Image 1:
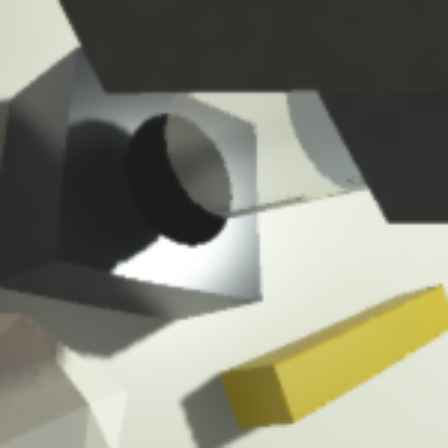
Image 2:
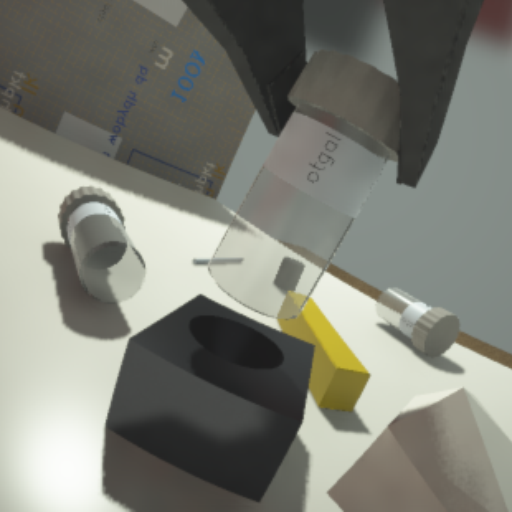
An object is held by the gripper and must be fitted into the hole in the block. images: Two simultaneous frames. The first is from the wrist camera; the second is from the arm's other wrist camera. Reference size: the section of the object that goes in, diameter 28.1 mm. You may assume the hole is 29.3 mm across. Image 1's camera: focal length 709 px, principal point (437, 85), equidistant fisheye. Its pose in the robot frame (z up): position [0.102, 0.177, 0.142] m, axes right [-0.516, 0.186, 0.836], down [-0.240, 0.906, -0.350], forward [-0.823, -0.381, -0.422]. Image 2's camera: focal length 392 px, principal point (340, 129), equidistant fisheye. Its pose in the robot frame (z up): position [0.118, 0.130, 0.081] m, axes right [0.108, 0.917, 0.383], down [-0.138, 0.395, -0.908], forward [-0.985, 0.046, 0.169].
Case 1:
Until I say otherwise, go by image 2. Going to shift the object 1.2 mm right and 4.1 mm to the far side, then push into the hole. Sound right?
Not yet. Tilt the object's rear end 7 degrees left and 2 degrees to the far side, pivoting on its tip. Then make that move, and push it straight in.
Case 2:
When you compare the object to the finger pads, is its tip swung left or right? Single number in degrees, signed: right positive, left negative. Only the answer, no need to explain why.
-7
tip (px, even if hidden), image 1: (222, 145)
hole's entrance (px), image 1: (181, 179)
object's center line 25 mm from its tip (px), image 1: (316, 115)
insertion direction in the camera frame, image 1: [-0.84, 0.35, 0.42]
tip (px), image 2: (252, 291)
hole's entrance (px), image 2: (236, 340)
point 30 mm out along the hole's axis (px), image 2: (274, 250)
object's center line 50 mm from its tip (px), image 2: (343, 131)
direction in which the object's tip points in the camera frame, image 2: [-0.49, 0.86, -0.13]
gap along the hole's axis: 17.7 mm
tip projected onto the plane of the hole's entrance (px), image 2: (230, 344)
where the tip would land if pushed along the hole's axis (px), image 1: (166, 170)
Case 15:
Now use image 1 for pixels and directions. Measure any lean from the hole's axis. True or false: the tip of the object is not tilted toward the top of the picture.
False
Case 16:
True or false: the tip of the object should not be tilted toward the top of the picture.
True
